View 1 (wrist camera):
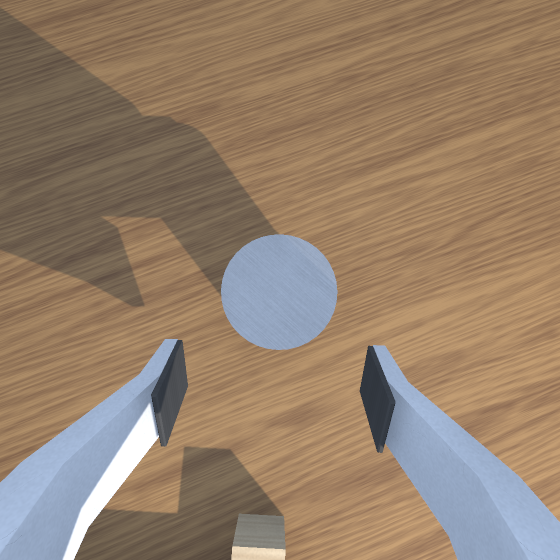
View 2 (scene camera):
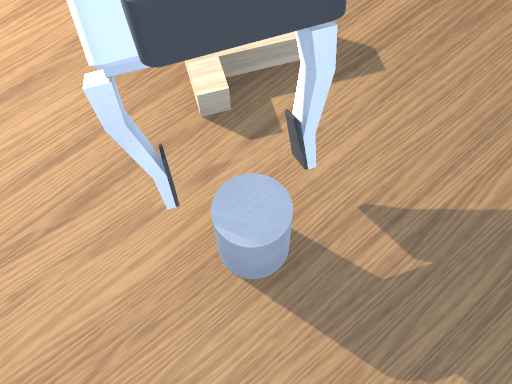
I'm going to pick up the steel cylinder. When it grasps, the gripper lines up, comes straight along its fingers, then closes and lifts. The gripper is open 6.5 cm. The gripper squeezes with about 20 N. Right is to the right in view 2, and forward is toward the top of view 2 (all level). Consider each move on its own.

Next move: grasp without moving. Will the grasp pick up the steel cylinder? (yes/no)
no

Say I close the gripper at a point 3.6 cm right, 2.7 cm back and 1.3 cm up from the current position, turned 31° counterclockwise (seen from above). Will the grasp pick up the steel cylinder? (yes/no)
no

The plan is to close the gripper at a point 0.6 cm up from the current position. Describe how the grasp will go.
It slips out as the fingers close.

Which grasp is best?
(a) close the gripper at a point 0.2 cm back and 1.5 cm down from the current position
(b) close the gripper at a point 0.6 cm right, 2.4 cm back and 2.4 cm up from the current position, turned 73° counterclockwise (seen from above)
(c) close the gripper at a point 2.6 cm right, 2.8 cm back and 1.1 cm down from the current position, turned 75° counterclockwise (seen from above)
(c)

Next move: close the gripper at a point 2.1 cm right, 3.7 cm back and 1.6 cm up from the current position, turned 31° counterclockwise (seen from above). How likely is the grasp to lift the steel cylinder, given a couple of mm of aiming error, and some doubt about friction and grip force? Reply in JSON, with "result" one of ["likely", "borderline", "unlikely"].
{"result": "borderline"}

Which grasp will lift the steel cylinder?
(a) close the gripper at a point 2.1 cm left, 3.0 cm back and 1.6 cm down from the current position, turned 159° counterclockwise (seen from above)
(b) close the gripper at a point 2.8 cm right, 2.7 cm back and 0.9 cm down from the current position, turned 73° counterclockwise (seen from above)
(b)
